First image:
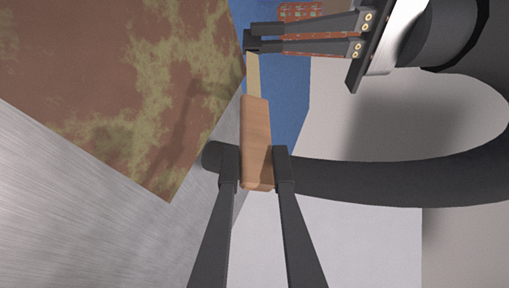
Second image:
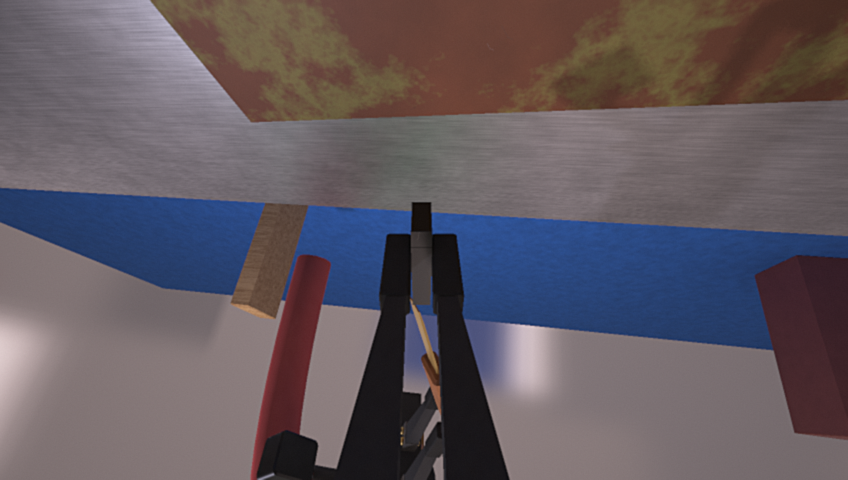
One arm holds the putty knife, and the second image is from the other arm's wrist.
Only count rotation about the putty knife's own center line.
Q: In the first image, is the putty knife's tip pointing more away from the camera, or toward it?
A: away
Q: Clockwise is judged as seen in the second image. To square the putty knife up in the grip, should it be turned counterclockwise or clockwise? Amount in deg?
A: clockwise, 24 deg
